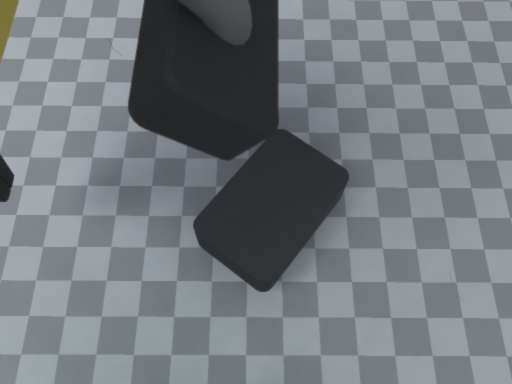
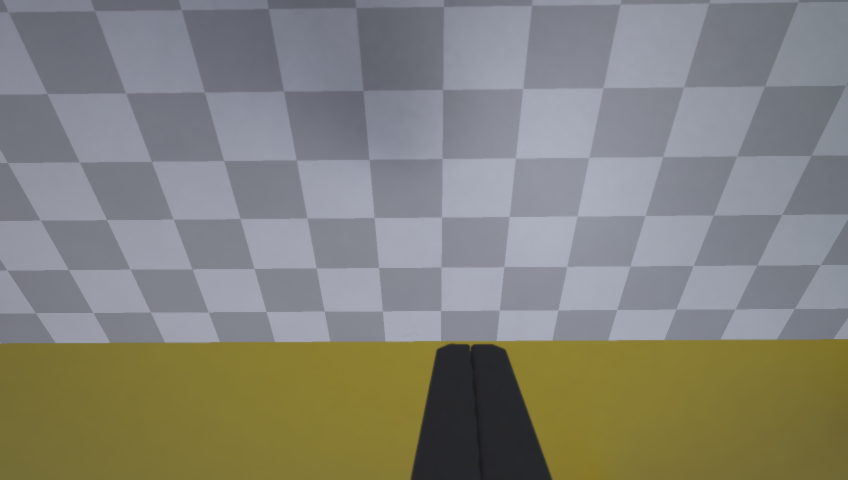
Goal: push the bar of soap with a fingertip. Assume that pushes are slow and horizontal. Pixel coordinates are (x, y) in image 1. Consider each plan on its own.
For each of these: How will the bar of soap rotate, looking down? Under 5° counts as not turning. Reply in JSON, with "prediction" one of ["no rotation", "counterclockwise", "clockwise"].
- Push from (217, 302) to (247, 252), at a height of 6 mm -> {"prediction": "no rotation"}
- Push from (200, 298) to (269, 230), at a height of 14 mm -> {"prediction": "counterclockwise"}
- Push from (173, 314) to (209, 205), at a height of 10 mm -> {"prediction": "clockwise"}
